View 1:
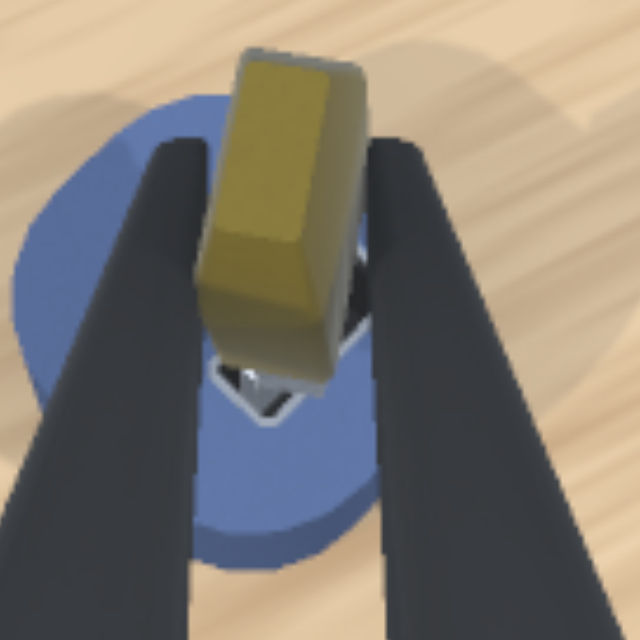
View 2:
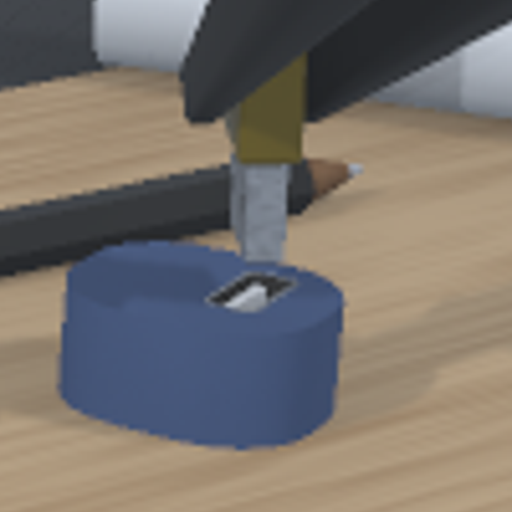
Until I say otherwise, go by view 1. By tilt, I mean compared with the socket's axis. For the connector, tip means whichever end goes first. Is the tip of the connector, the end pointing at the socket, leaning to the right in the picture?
Yes
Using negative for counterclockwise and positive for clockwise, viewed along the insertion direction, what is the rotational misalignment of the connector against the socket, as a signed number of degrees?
-32.5°
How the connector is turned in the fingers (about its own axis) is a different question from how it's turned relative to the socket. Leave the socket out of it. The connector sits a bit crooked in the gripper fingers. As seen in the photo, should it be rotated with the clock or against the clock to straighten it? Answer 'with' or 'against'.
against
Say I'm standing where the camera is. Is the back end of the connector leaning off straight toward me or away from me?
Toward
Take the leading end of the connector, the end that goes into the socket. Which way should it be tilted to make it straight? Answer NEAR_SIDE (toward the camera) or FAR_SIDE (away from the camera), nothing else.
NEAR_SIDE
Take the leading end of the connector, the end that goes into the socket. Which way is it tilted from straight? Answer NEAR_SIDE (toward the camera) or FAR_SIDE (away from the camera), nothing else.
FAR_SIDE
